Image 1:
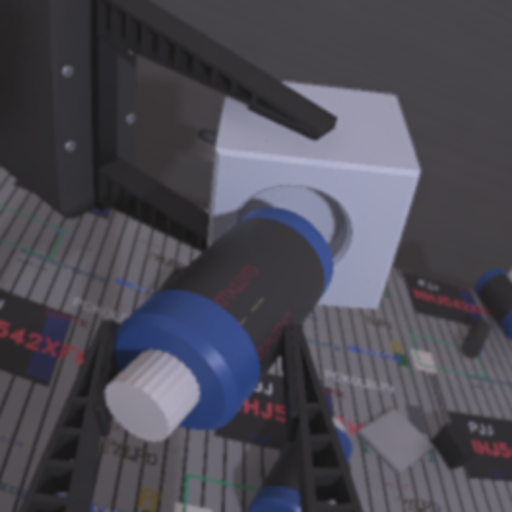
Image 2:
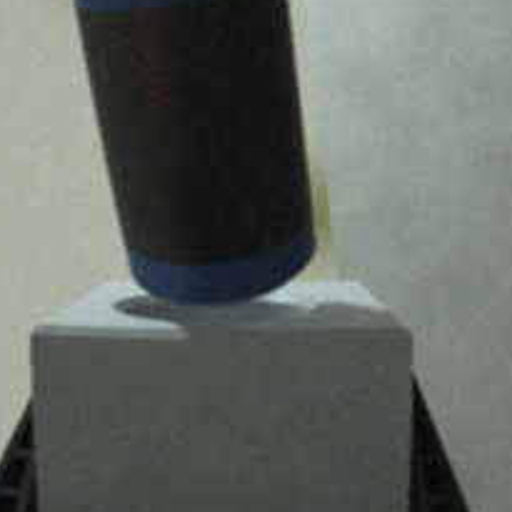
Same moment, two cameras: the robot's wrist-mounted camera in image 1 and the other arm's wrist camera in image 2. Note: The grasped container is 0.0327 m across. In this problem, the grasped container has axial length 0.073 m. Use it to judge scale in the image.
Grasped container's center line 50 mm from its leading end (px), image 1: [194, 351]
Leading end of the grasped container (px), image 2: [224, 261]
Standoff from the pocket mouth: 8.1 mm
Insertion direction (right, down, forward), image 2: [0.00, 0.99, -0.11]
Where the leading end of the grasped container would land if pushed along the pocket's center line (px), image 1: [283, 237]
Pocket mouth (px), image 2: [218, 305]
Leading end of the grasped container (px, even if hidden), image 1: [283, 255]
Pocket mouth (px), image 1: [290, 235]
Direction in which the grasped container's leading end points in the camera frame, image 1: [0.46, -0.26, 0.85]
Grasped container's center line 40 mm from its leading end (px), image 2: [187, 40]
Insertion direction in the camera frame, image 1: [0.07, -0.46, 0.89]
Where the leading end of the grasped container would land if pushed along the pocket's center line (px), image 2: [224, 306]
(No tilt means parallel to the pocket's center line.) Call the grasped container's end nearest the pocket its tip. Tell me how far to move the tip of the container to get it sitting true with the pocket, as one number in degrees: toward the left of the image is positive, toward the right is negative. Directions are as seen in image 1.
23°
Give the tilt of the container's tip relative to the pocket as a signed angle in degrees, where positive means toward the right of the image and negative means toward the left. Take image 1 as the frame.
+23°
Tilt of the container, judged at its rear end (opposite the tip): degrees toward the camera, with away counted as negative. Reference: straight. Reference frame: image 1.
11°
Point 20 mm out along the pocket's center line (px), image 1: [290, 281]
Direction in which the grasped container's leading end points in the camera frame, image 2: [0.12, 0.94, 0.32]
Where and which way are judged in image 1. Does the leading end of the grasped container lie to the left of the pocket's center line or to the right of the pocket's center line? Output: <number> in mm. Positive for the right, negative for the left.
-2.0
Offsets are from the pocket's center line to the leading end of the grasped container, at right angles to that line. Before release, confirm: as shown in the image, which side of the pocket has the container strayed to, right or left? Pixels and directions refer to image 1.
Left
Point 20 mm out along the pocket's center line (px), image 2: [218, 193]
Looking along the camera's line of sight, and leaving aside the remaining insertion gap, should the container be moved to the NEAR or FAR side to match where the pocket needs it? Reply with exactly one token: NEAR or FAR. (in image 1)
NEAR
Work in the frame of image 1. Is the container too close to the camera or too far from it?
Too far
